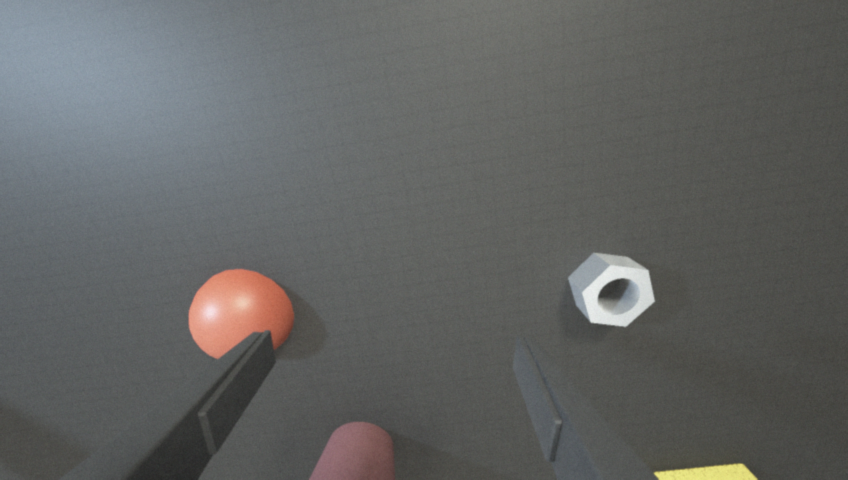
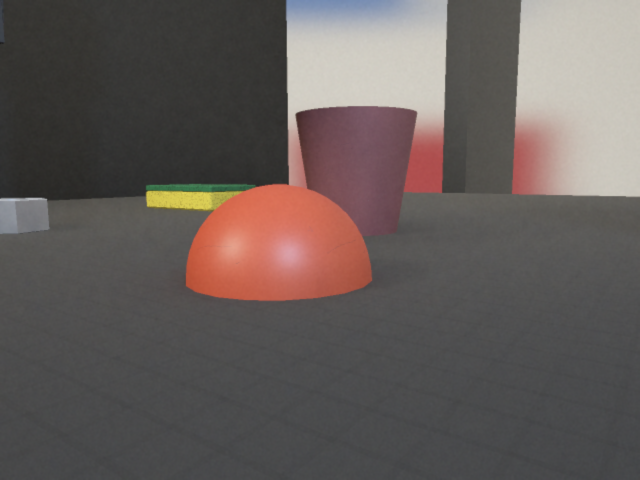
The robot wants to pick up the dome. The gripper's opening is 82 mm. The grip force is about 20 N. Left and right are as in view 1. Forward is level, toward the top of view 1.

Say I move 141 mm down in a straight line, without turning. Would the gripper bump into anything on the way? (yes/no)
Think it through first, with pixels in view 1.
Path of the gripper's tip: (394, 348) to (412, 228)
Height above the table: 100 mm to -42 mm
After 100 mm, a finger hits the table at (477, 239).
Answer: yes
